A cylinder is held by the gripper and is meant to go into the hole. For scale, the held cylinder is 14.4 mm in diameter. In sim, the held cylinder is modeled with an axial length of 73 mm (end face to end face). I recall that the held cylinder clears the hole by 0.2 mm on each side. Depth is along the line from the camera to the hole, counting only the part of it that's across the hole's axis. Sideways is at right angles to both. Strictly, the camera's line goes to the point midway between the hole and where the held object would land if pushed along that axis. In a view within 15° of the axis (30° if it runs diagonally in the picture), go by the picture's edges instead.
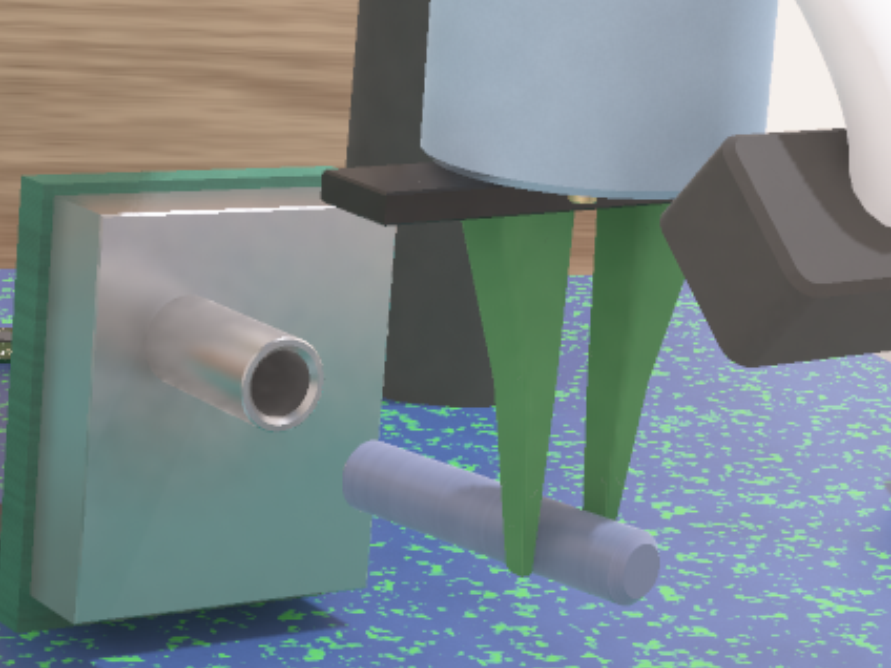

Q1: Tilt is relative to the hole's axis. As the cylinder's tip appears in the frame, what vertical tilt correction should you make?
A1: Tip tilted up

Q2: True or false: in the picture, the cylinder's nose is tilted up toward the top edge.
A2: False

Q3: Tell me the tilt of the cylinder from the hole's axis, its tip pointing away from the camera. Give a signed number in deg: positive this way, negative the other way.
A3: -10

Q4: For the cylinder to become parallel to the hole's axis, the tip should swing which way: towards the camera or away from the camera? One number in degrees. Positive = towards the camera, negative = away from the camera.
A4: -10

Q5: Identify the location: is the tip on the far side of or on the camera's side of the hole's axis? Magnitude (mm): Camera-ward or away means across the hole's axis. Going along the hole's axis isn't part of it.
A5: Camera's side, 3.8 mm

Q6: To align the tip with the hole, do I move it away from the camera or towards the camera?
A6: Away
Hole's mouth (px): (283, 385)
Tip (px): (360, 472)
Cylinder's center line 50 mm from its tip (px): (546, 537)
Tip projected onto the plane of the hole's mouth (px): (251, 419)
